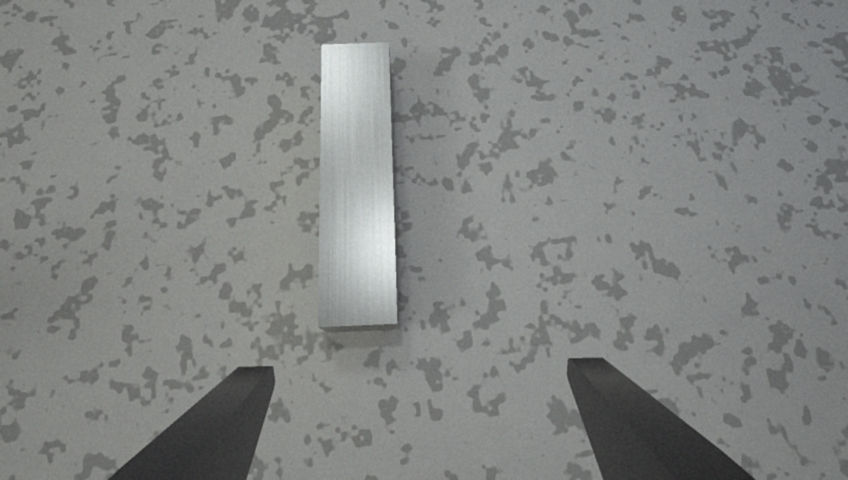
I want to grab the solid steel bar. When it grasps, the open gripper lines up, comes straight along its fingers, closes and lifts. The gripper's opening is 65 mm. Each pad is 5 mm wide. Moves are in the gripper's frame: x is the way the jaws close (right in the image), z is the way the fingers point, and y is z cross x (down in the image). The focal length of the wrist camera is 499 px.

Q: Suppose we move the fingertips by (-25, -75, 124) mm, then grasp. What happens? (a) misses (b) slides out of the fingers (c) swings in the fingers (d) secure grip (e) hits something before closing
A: a

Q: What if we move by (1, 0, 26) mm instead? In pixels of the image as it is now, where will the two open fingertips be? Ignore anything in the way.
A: (301, 318) and (541, 312)

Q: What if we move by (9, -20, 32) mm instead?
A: (331, 239) and (572, 234)

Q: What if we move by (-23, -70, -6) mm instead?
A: (73, 28) and (470, 21)

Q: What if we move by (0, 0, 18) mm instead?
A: (293, 332) and (546, 325)

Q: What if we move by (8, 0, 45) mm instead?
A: (339, 289) and (551, 284)

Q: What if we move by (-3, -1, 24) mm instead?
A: (286, 318) and (530, 312)

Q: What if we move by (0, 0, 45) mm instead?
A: (313, 290) and (524, 285)

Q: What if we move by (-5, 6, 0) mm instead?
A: (254, 398) and (541, 390)
